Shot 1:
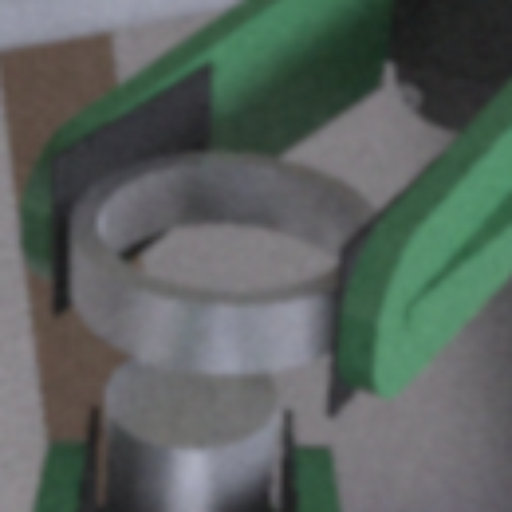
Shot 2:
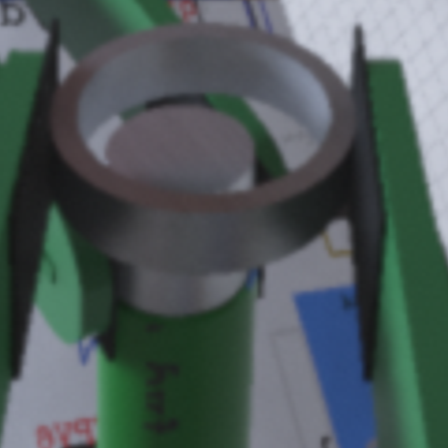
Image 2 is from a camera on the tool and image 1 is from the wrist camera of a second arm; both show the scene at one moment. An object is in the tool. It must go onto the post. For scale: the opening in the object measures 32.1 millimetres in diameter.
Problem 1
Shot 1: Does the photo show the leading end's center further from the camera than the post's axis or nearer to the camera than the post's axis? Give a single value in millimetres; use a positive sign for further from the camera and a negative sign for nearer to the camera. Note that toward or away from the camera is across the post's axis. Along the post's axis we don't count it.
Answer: +13
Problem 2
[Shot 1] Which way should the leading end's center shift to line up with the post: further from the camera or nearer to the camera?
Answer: nearer
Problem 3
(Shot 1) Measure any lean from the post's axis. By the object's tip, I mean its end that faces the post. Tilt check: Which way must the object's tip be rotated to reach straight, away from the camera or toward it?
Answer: The tip must be rotated 1.6° away from the camera.
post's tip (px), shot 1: [192, 394]
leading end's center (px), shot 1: [225, 287]
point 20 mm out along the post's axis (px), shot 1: [197, 252]
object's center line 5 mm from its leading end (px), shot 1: [227, 252]
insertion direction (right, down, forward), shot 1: [-0.06, 0.91, 0.42]
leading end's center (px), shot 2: [202, 168]
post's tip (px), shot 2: [180, 150]
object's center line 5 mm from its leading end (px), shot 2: [203, 136]
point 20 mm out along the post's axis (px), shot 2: [182, 26]
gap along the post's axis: 7 mm
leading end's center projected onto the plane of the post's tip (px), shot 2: [201, 212]
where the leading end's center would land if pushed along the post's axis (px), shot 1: [223, 333]
